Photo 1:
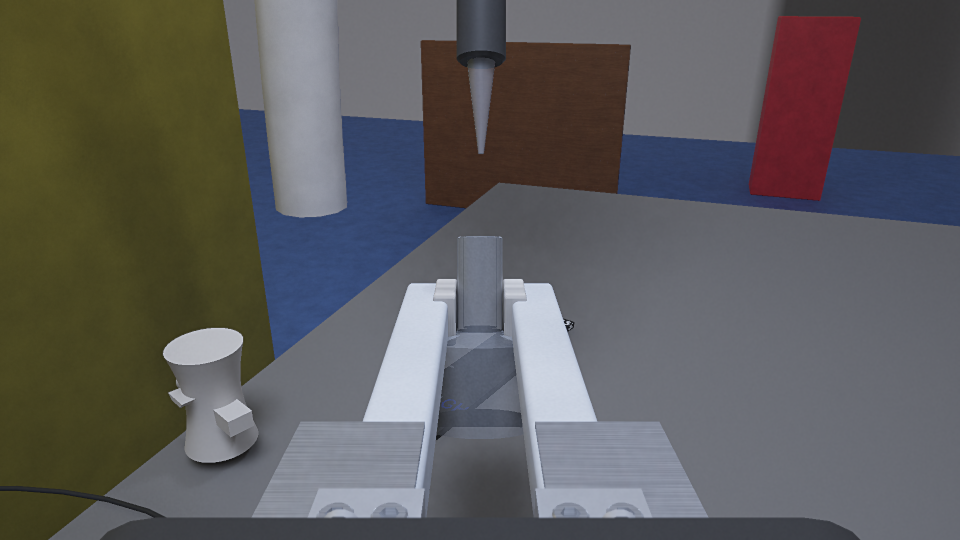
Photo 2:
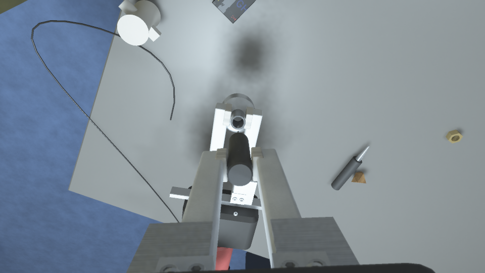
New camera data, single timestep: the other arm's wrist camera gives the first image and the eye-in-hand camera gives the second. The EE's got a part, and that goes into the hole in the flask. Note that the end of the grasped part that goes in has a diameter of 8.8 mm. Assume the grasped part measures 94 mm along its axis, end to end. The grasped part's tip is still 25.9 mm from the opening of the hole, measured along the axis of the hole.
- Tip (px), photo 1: [481, 153]
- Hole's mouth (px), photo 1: [479, 237]
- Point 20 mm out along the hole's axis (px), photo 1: [479, 173]
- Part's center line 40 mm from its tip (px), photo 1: [481, 24]
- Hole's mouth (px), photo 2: [238, 122]
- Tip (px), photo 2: [238, 131]
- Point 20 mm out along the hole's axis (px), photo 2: [238, 128]
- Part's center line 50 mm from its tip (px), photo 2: [239, 150]
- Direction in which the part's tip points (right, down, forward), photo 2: [-0.02, -0.28, 0.96]
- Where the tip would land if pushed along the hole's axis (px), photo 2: [238, 124]
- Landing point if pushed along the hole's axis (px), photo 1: [481, 236]
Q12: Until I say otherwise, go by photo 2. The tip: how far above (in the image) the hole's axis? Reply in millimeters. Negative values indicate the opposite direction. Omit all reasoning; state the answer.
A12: -2
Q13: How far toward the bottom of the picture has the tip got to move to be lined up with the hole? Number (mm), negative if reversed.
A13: -2
